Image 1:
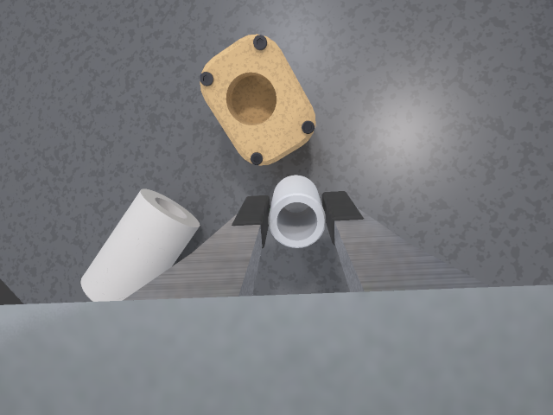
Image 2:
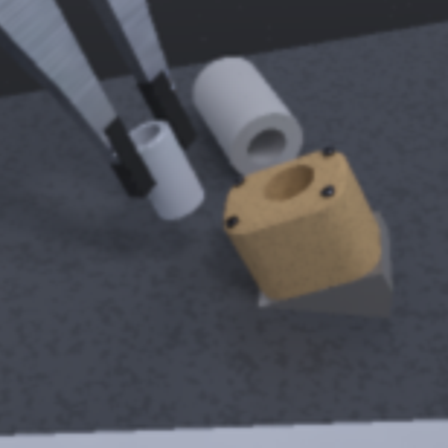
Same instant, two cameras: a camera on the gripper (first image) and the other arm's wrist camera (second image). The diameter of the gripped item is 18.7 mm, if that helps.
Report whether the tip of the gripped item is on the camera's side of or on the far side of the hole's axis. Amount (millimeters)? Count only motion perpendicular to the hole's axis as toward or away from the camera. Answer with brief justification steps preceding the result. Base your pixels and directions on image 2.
Tip at (181, 203), hole at (288, 183)
Gap along the axis ≈ 3.1 mm
Pushed straight in, it lands at (185, 209)
Its miss has a component of 28.6 px away from the camera
Scale that way ≈ 1.41 px/mm
Offset = 28.6 / 1.41 = 20.3 mm
Final answer: 20.3 mm to the far side

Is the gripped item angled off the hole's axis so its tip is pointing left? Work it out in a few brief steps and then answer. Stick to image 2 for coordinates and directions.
Tip at (181, 203)
30 mm back along its center line: (145, 139)
If it were straight, that would be at (142, 140)
The difference has a component of 3.5 px right
At about 2.8 px/mm, that's 3.5 / 2.8 = 1.2 mm
Its tail end leans asin(1.2 / 30) = 2° that way, so its tip points left
Final answer: Yes
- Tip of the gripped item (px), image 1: (295, 197)
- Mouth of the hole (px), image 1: (251, 99)
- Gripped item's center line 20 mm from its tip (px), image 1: (296, 211)
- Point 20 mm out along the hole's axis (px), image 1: (246, 98)
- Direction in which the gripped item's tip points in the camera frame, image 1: [0.04, -0.28, 0.96]
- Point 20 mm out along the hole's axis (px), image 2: (265, 139)
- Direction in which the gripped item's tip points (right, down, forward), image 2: [0.42, 0.77, 0.48]
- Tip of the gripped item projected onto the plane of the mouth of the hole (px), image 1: (295, 195)

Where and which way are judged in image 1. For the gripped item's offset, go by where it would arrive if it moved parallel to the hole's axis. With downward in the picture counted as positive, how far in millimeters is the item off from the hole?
+38.6 mm

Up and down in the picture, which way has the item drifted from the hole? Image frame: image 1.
Down
